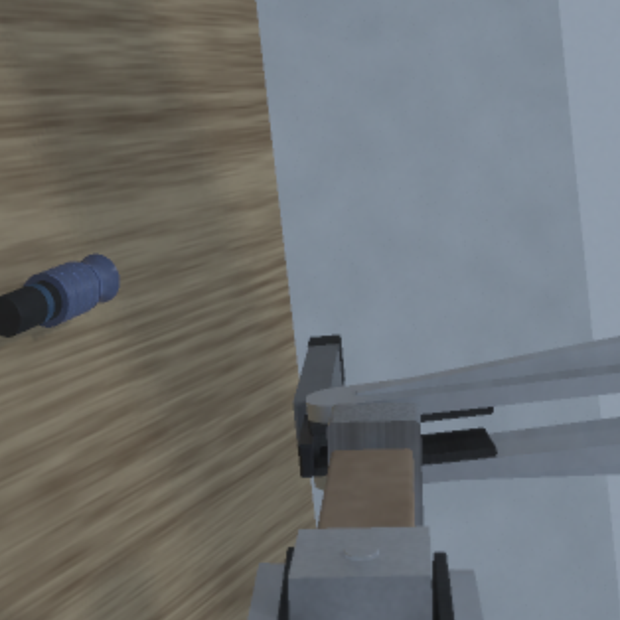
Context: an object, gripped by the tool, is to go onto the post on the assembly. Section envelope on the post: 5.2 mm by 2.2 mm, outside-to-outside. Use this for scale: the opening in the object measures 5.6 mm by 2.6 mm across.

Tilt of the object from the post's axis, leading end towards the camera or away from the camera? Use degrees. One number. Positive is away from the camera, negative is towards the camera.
-1
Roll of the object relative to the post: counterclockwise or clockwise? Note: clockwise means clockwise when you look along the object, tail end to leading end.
Clockwise
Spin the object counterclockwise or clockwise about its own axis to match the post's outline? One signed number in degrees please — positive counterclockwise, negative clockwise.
4
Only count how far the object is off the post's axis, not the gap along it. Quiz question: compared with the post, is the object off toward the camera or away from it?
Toward it
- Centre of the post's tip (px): (306, 462)
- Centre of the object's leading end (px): (377, 456)
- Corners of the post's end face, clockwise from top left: (300, 448), (308, 448), (311, 475), (303, 475)
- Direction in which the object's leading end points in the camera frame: [0.02, -0.11, 0.99]
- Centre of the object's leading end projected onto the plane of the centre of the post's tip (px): (377, 438)
